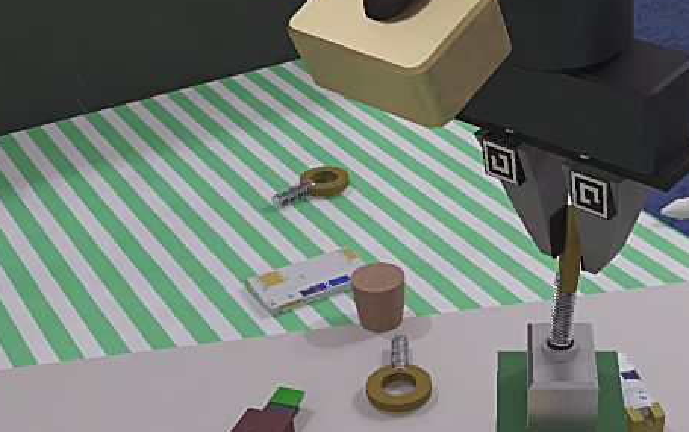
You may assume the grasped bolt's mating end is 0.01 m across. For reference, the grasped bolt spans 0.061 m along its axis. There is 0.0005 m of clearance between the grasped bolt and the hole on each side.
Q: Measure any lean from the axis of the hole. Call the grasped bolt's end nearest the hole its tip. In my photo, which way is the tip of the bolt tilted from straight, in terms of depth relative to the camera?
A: Toward the camera
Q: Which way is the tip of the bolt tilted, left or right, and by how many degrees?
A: Left, 4 degrees
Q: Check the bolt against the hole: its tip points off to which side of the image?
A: Left
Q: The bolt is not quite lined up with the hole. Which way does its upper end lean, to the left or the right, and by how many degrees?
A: To the right, 4°
